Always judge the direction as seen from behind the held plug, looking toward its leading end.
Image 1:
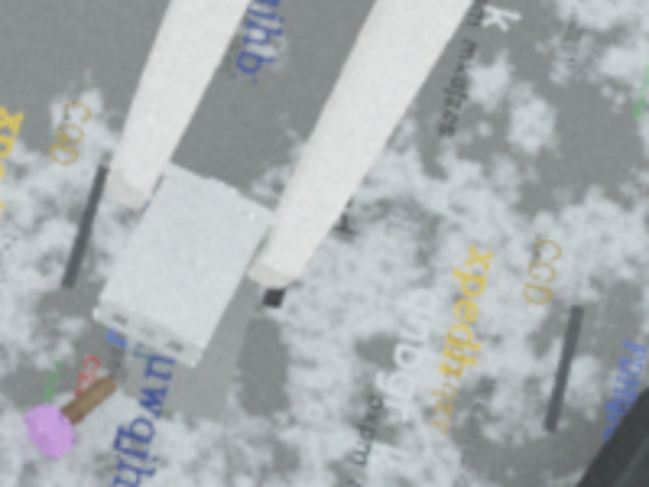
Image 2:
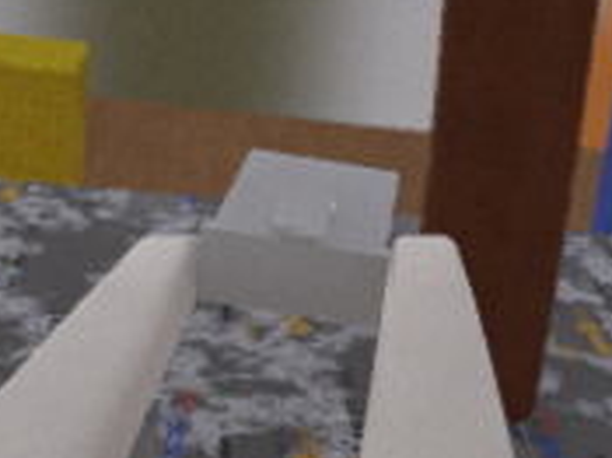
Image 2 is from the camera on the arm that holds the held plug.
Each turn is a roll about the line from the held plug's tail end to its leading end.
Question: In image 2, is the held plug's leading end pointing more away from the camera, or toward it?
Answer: Away
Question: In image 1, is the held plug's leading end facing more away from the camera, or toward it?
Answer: Toward
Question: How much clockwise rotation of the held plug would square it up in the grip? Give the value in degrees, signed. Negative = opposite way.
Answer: -10
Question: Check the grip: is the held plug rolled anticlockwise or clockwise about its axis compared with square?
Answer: Clockwise
